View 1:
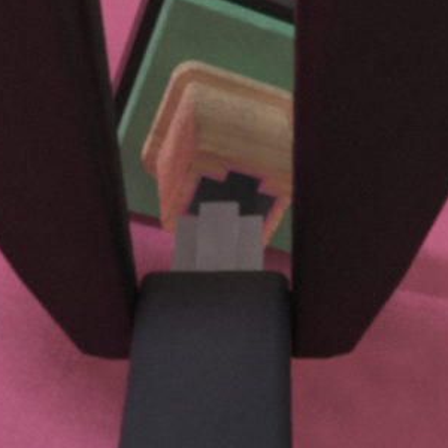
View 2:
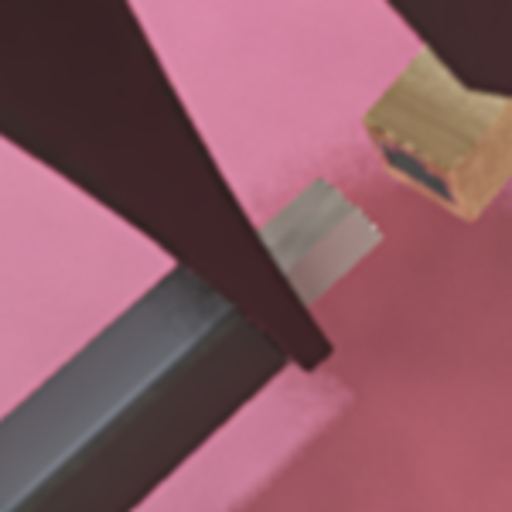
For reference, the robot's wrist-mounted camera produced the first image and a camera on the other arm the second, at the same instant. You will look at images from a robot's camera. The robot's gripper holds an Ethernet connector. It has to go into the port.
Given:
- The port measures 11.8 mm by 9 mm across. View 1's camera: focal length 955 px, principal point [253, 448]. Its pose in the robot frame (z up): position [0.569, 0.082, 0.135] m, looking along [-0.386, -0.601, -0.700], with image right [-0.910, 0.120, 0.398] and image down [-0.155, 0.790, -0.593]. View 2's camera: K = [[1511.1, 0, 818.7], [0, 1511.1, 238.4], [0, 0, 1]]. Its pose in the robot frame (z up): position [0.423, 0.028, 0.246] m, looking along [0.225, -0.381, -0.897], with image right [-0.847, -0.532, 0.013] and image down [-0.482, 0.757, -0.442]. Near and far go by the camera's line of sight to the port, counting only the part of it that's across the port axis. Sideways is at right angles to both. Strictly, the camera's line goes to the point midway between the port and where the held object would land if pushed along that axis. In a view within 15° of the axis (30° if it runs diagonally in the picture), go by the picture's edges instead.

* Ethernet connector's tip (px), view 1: [220, 235]
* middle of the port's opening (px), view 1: [231, 204]
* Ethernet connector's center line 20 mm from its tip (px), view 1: [215, 335]
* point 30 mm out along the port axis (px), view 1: [256, 354]
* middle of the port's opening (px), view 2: [416, 172]
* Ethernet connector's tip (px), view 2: [349, 207]
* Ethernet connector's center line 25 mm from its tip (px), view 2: [209, 335]
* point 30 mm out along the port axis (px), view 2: [275, 337]
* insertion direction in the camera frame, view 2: [0.53, -0.76, 0.38]
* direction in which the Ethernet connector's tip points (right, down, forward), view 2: [0.64, -0.69, 0.33]
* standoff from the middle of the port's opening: 9.9 mm
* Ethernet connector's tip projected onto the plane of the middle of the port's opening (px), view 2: [394, 155]
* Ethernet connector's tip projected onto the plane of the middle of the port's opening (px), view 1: [213, 189]
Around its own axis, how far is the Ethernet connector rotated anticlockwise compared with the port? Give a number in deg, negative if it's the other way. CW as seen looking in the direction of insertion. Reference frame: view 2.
24
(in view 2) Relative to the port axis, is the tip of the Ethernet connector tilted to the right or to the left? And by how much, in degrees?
7 deg right
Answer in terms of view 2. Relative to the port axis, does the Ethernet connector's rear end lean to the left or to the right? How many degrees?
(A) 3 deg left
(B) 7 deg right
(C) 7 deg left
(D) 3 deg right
C
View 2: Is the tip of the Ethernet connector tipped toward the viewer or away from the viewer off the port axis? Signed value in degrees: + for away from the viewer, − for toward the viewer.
-4
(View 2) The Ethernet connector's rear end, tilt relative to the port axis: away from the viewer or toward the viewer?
away
